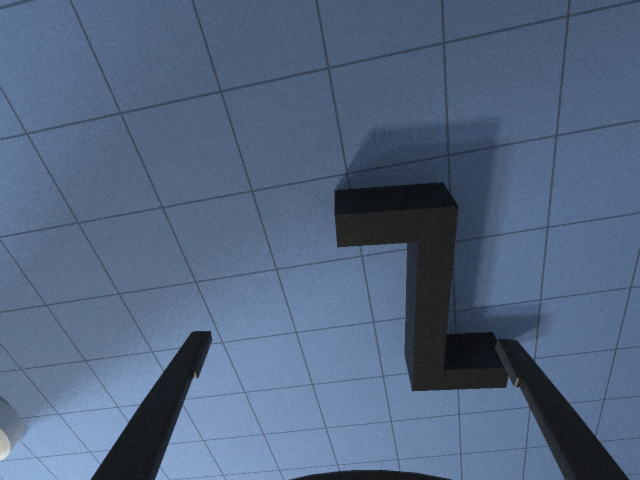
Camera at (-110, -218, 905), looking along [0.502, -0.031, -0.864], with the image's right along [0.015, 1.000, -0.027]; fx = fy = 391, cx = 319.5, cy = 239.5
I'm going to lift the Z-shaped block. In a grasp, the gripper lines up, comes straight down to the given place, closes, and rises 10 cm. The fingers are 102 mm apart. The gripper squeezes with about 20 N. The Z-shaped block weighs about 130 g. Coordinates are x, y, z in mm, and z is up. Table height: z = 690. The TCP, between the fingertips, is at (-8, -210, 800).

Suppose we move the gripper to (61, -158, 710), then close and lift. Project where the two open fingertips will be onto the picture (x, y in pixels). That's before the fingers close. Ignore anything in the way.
(345, 315) and (504, 319)

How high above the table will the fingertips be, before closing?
20 mm

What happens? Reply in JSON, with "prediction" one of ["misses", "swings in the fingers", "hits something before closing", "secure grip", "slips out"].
{"prediction": "secure grip"}
